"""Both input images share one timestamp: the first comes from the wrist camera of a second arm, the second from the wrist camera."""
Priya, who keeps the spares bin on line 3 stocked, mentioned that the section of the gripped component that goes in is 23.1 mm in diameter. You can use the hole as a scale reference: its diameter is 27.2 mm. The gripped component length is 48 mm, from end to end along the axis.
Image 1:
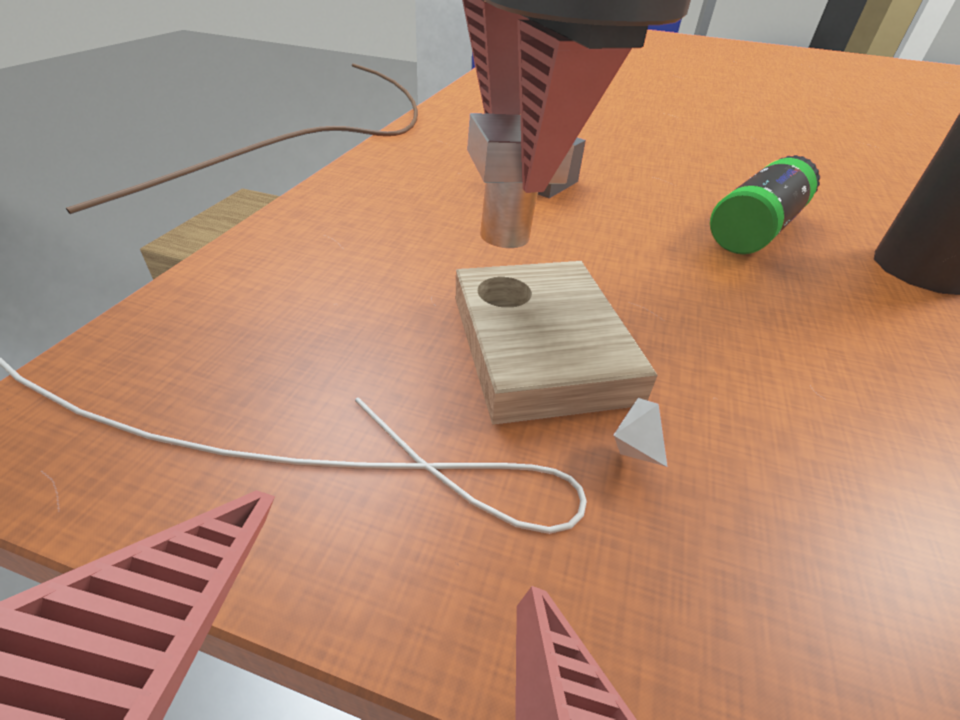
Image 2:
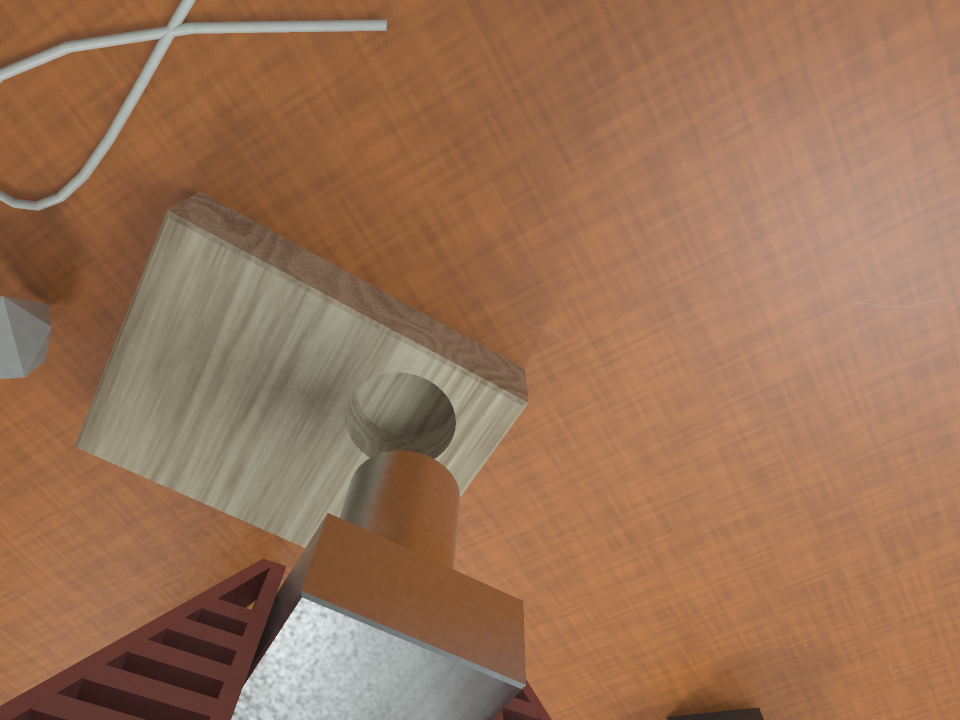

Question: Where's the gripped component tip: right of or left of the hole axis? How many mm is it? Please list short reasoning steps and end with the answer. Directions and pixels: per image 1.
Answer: Tip at [504, 236], hole at [504, 291]
Gap along the axis ≈ 28.4 mm
Pushed straight in, it lands at [499, 287]
Its miss has a component of 5.0 px left
Scale that way ≈ 2.01 px/mm
Offset = 5.0 / 2.01 = 2.5 mm
Answer: Left, 2.5 mm
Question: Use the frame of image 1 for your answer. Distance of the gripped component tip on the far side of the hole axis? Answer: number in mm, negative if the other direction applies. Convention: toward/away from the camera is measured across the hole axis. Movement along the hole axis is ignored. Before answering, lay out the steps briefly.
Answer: Image 1: tip at [504, 236], hole at [504, 291]
Image 2: tip at [404, 495], hole at [400, 421]
Let g be the gap along the axis, d the offset away from image 1's camera, and s the offset to the right in image 1
s ≈ -2.5 mm
In image 1 it looks 25.4 mm out along the axis: 0.83 g + 0.56 d = 25.4
In image 2 it looks 4.1 mm across the axis (right is positive): 0.83 d - 0.56 s = 4.1
Solving: g = 28.4 mm, d = 3.3 mm
Answer: 3.3
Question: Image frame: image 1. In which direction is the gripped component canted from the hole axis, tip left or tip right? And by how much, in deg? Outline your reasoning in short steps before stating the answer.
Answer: Tip at [504, 236]
30 mm back along its center line: [513, 171]
If it were straight, that would be at [510, 171]
The difference has a component of 3.1 px right
At about 2.36 px/mm, that's 3.1 / 2.36 = 1.3 mm
Its tail end leans asin(1.3 / 30) = 2° that way, so its tip points left
Answer: Left, 2 degrees
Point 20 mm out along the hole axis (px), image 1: [508, 256]
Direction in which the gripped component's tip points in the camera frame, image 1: [-0.10, 0.75, 0.65]
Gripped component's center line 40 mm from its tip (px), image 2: [371, 662]
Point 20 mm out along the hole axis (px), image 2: [390, 469]
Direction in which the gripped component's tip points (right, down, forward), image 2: [0.03, -0.47, 0.88]
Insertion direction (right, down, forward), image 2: [0.01, -0.44, 0.90]
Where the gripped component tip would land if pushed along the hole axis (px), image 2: [417, 424]
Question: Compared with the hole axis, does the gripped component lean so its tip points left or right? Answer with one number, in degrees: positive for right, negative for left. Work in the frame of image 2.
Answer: 1
